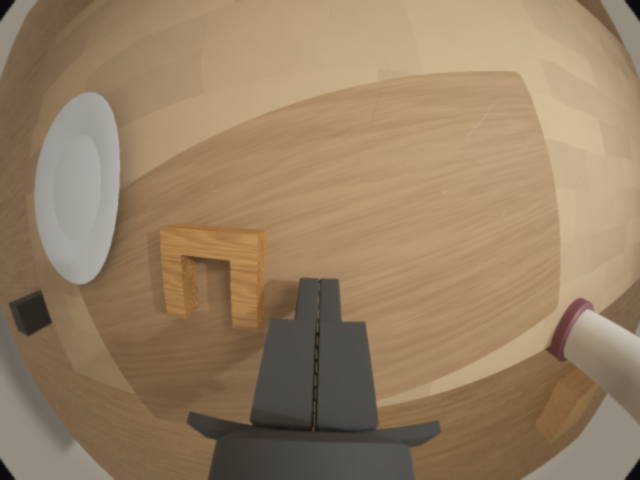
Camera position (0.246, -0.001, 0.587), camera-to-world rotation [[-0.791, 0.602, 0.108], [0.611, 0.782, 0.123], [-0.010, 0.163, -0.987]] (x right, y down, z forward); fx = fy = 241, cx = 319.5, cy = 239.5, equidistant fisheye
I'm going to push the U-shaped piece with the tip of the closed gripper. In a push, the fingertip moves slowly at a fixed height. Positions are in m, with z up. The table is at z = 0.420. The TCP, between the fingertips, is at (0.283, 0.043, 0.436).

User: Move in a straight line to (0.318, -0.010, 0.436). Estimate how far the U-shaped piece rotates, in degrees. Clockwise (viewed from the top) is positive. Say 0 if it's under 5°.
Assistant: -7

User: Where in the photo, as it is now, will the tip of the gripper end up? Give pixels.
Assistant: (230, 256)

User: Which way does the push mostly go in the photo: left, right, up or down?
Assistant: left
